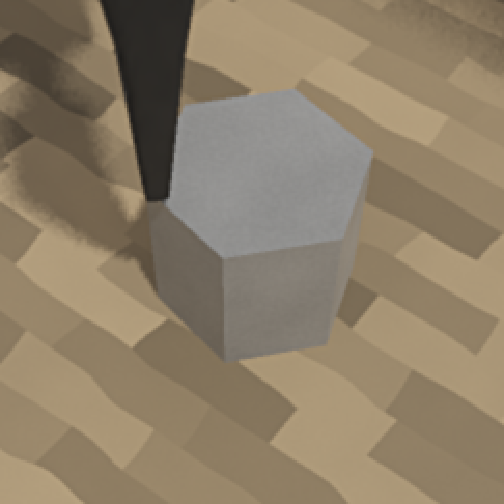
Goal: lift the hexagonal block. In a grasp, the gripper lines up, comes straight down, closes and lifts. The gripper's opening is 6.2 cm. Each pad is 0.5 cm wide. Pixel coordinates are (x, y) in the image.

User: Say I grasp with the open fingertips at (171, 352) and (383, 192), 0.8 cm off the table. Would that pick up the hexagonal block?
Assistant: Yes
